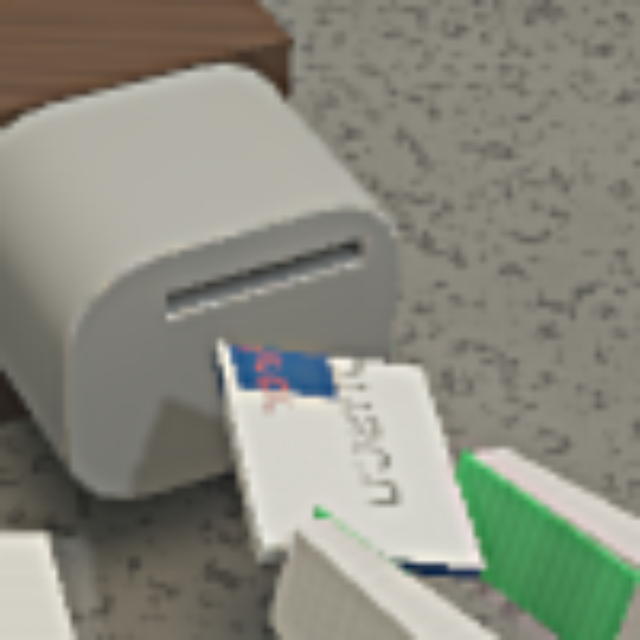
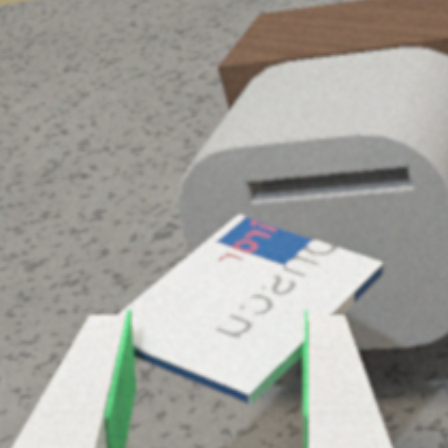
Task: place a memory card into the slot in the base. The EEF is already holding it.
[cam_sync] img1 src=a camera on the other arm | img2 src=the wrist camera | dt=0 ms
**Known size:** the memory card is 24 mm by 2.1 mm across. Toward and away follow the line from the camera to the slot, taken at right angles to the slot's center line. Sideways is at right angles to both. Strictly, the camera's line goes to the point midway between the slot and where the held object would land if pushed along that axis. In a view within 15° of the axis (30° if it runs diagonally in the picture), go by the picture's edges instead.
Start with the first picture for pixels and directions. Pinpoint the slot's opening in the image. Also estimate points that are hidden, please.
(266, 278)
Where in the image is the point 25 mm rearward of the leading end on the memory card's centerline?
(358, 516)
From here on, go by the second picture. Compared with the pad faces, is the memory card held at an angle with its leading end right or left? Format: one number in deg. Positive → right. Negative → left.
33.1
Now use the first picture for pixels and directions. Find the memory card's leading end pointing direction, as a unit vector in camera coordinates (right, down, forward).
[-0.10, -0.67, 0.73]
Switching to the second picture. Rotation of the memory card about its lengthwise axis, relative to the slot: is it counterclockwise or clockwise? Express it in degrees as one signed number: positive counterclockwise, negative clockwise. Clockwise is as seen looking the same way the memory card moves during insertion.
-13.4
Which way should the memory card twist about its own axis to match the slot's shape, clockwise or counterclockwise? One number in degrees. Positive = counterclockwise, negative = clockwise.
13.4
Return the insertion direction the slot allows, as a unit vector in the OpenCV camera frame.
[0.27, -0.51, 0.82]
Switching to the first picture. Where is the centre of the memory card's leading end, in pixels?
(317, 361)
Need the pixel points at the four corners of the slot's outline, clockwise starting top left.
(168, 295), (363, 240), (361, 261), (167, 317)
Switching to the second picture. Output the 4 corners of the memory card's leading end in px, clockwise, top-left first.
(239, 214), (383, 262), (383, 274), (240, 226)
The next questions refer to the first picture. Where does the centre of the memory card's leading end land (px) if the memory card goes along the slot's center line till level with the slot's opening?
(266, 296)
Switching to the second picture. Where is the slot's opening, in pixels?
(327, 185)
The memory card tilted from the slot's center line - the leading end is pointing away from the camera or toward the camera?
Toward
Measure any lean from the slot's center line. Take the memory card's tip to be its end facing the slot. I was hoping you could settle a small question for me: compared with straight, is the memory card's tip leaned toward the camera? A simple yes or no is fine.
Yes
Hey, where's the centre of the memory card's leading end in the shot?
(309, 243)
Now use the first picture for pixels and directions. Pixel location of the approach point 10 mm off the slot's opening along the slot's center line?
(307, 329)
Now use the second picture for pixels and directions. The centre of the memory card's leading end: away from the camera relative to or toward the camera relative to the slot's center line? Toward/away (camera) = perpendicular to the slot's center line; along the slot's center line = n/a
Away
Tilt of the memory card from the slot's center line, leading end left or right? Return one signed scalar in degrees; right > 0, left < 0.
14.4
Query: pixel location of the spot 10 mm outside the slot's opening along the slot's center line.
(309, 218)
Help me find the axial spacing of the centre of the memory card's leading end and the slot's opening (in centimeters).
1.26 cm
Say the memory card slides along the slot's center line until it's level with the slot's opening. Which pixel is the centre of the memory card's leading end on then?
(332, 201)
